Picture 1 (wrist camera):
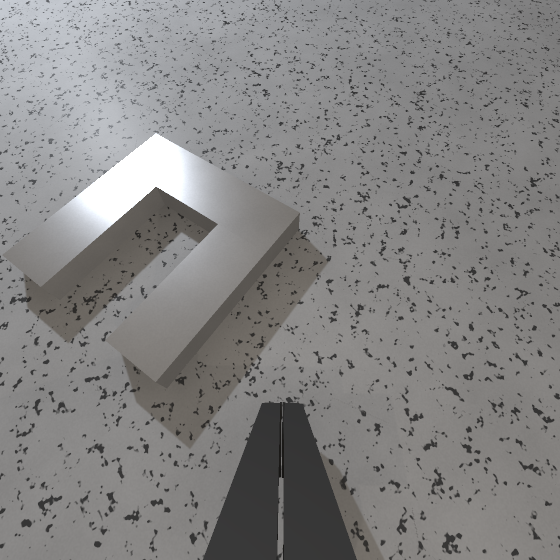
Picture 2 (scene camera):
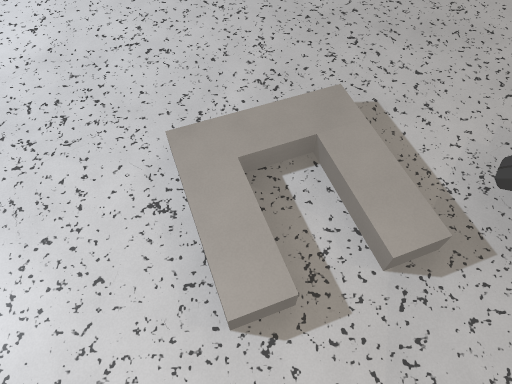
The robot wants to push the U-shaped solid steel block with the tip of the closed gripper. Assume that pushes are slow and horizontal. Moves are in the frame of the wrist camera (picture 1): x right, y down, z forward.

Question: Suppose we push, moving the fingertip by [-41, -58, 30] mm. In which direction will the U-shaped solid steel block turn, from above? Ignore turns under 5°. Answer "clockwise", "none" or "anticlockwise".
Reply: none
